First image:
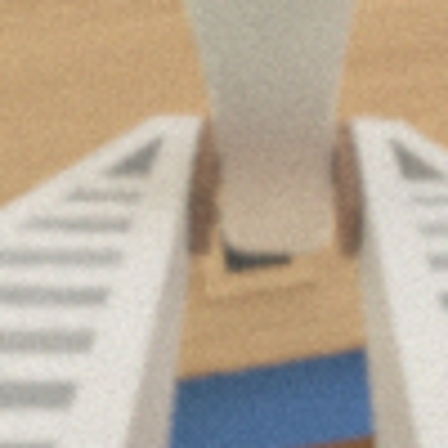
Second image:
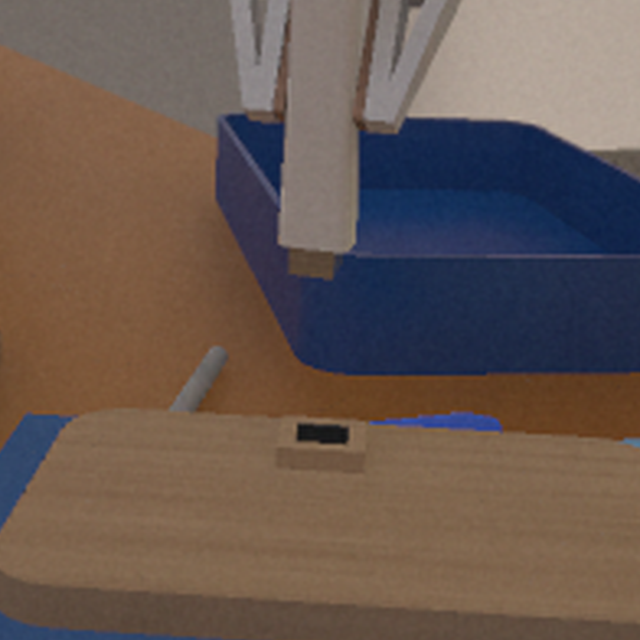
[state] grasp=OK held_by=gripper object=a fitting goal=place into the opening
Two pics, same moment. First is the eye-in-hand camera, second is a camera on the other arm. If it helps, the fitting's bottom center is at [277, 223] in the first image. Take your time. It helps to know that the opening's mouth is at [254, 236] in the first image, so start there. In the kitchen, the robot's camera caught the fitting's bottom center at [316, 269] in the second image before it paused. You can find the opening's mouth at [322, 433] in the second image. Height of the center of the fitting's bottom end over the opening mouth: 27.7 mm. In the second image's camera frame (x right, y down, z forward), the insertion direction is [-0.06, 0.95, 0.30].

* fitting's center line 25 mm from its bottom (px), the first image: [276, 160]
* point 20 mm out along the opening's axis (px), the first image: [252, 216]
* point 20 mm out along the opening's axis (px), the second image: [329, 319]
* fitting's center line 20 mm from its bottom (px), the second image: [321, 150]
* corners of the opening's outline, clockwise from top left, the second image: [299, 423], [348, 426], [346, 444], [296, 441]
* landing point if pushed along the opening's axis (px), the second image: [307, 427]
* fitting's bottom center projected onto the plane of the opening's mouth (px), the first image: [276, 250]

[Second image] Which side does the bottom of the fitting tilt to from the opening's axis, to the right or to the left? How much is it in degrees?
right, 1°

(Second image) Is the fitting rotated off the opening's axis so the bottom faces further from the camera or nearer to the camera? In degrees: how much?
further, 6°

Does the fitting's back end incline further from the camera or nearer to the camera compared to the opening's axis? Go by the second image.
nearer

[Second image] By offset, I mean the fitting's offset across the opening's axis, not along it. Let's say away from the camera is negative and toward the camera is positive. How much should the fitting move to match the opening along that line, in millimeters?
+2.4 mm

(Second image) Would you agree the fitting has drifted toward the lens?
No
